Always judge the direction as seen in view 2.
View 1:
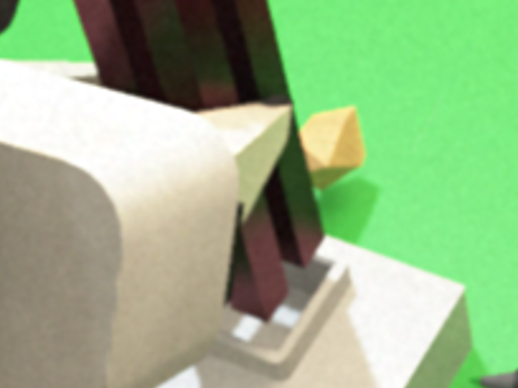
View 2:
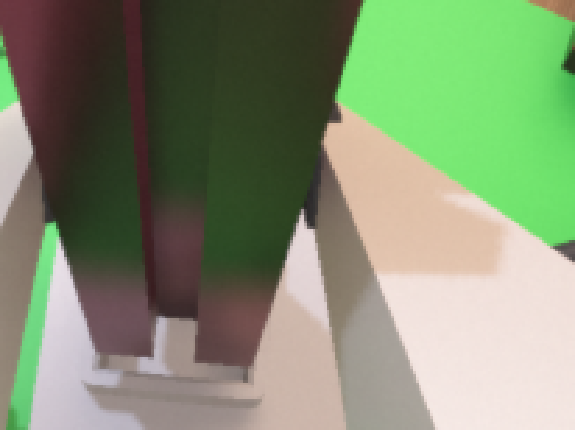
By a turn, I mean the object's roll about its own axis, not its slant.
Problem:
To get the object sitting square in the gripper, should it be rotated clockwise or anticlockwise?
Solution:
anticlockwise
